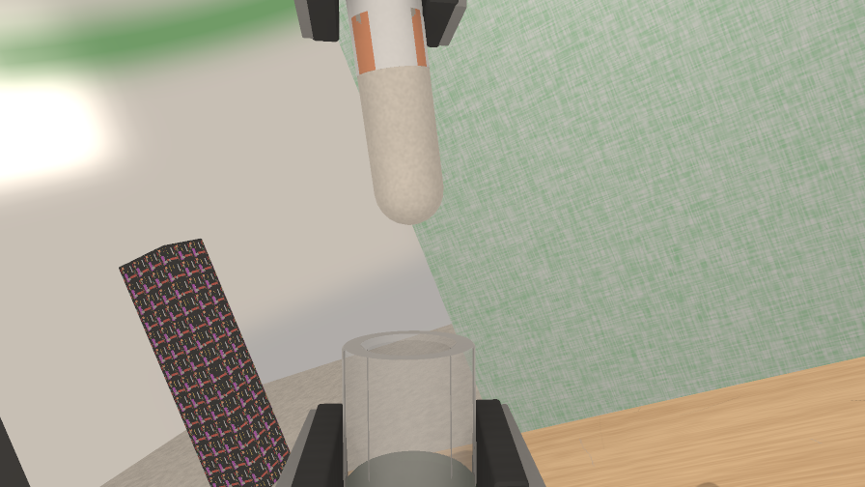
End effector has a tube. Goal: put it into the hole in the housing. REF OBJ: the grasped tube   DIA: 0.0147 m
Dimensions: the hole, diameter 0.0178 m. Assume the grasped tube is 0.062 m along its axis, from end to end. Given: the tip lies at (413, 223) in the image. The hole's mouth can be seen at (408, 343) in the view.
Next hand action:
Swing the tube's rear end 7 deg right and 9 deg away from the camera, pivoting on its tip. Shift the tube 1.2 mm left and 1.7 mm toward the camera. Then slide it straight in.
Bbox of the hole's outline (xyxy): [366, 334, 450, 353]
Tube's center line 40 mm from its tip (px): (387, 26)
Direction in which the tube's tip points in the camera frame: [0.12, 0.98, 0.18]
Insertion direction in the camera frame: [0.01, 1.00, 0.02]
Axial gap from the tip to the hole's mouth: 25.3 mm
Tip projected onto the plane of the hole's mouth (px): (414, 341)
